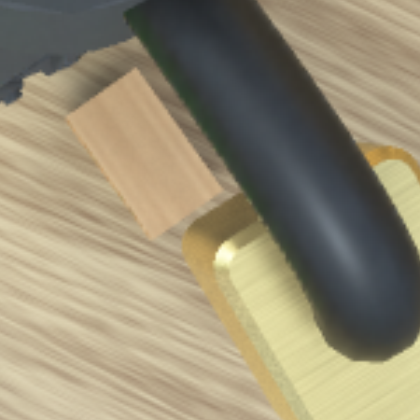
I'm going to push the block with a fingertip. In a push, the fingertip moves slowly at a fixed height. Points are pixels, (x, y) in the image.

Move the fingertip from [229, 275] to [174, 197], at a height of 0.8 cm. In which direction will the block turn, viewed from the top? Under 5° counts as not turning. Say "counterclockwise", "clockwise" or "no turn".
no turn

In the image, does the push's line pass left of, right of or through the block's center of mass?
Through it

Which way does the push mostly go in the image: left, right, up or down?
up
